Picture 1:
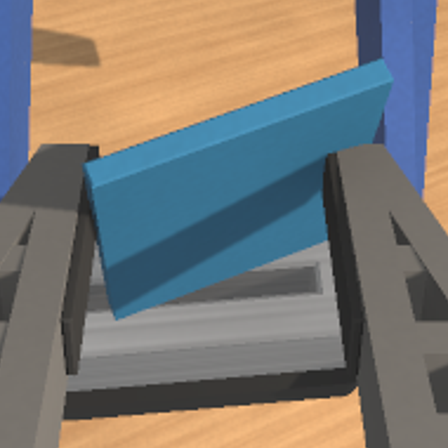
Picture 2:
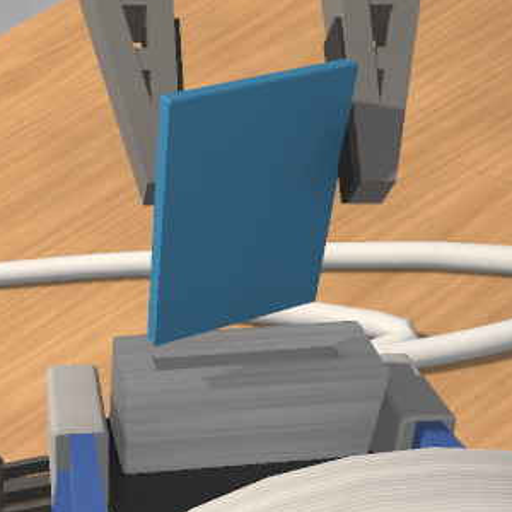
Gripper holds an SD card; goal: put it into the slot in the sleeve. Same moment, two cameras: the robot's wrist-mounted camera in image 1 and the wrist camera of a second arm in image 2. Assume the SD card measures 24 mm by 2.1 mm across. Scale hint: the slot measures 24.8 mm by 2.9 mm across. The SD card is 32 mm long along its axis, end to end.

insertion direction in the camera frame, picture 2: [0.01, 0.77, 0.64]
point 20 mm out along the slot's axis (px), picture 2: (268, 221)
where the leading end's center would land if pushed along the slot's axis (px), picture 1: (224, 287)
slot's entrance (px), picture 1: (198, 287)
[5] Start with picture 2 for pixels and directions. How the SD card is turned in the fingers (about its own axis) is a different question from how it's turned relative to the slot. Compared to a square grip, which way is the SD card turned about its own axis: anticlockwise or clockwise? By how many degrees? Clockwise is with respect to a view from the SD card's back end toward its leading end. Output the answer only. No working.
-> anticlockwise, 22 degrees
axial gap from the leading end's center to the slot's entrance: 5.7 mm
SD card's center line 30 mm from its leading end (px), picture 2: (259, 96)
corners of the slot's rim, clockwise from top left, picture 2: (154, 355), (334, 343), (341, 355), (159, 368)
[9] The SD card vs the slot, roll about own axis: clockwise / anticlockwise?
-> anticlockwise
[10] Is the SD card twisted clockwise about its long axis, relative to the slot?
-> no
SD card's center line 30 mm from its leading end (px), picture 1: (239, 132)
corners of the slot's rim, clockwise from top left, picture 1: (78, 284), (314, 264), (318, 290), (80, 310)
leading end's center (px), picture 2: (232, 320)
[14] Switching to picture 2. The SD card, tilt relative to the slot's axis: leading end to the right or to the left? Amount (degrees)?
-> right, 1 degree
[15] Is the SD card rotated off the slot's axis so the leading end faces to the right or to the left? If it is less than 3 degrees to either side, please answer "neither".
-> neither
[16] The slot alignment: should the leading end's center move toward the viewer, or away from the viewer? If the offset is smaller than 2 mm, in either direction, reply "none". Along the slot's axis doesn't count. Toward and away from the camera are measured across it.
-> none
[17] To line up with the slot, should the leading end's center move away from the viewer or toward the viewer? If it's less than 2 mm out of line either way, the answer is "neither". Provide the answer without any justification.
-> neither
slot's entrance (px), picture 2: (248, 355)
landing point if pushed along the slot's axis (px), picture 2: (227, 355)
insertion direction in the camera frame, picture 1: [-0.01, 0.36, 0.93]
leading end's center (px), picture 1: (225, 269)
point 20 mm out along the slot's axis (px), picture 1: (197, 215)
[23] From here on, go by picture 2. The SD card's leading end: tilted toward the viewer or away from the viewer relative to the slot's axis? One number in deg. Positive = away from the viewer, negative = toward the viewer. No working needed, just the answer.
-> +1
